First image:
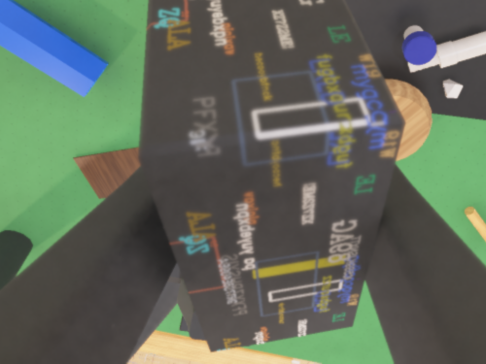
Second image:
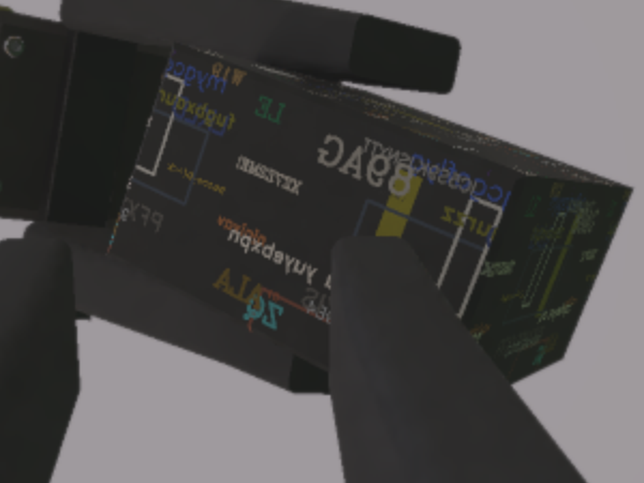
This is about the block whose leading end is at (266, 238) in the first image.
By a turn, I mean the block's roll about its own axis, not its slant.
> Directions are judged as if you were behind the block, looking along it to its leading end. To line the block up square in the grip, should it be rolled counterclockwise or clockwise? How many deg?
clockwise, 10°
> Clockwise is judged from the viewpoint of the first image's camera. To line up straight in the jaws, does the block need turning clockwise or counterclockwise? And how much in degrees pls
clockwise, 10°
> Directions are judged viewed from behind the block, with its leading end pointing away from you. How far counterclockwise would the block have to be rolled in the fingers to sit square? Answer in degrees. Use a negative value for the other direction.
-10
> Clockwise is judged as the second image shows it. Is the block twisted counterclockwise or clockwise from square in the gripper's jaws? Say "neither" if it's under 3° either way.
clockwise
